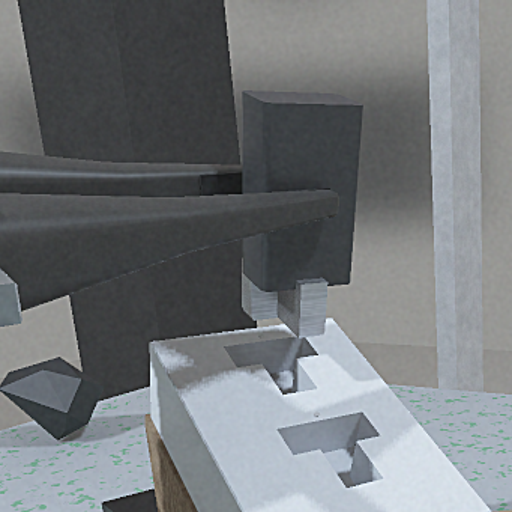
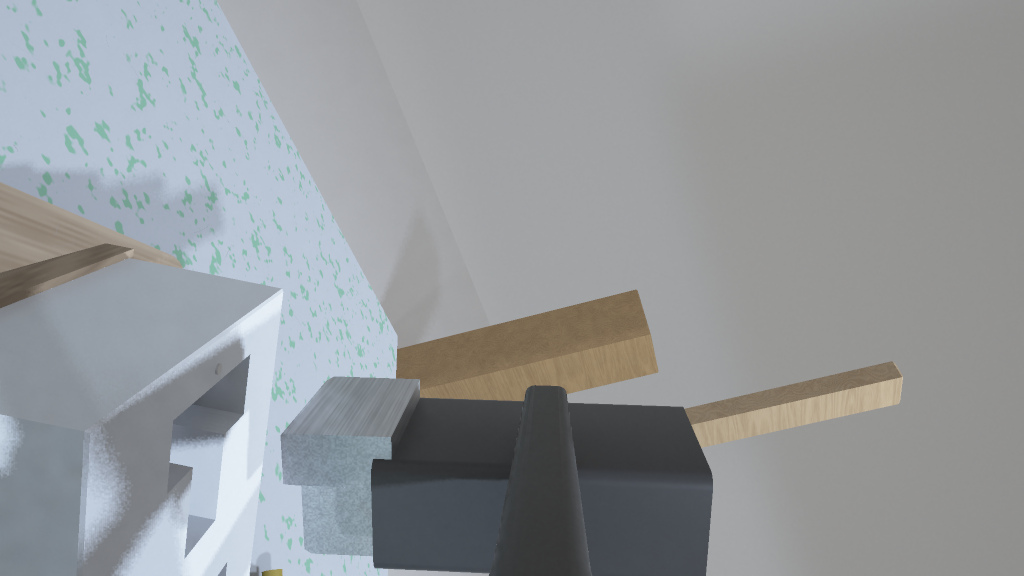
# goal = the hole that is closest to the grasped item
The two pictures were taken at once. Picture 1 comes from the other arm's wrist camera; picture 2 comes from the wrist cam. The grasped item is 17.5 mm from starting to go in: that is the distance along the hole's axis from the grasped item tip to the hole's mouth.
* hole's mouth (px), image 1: x=282, y=365
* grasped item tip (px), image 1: x=294, y=321
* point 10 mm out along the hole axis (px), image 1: x=284, y=341
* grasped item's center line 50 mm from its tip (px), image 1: x=300, y=168
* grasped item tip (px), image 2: x=308, y=472
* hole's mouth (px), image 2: x=208, y=463
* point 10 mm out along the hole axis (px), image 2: x=262, y=474
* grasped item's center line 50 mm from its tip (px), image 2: x=581, y=483
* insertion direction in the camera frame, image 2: [-0.98, -0.20, 0.00]
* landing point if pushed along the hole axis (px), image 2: x=215, y=453
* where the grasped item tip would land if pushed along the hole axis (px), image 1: x=289, y=363

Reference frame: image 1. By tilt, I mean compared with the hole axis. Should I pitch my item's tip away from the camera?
Yes.

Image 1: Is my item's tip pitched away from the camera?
No.

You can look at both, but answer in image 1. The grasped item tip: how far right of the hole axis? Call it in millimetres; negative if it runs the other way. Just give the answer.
+3

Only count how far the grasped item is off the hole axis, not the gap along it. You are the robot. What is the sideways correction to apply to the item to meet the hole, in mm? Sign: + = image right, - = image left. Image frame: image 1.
-3 mm

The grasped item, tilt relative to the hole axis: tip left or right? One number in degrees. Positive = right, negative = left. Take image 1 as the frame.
+5

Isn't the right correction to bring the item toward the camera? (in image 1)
Yes

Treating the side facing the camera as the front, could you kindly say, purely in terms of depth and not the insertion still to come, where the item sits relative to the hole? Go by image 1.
Behind it
